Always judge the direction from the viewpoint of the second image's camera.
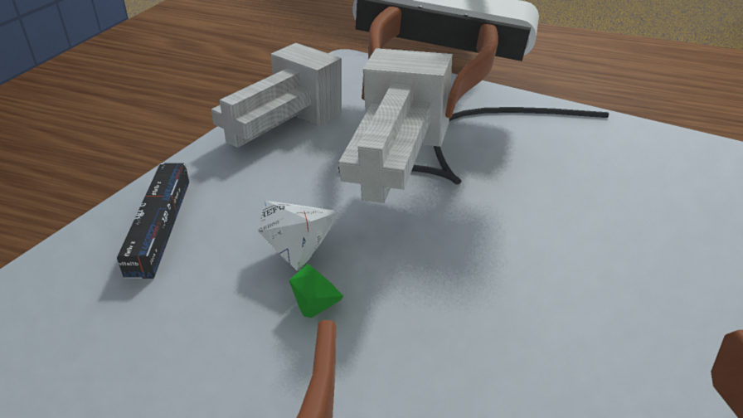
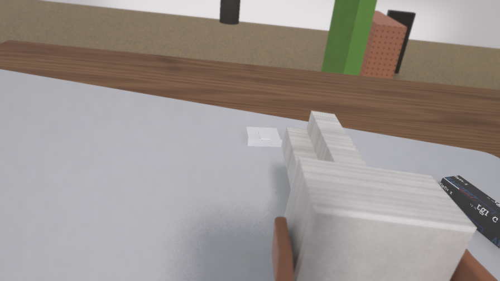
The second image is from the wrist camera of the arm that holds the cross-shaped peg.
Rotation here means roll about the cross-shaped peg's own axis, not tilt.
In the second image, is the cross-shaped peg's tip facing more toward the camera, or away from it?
away

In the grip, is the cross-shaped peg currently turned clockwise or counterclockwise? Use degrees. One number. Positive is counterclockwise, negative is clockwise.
-7
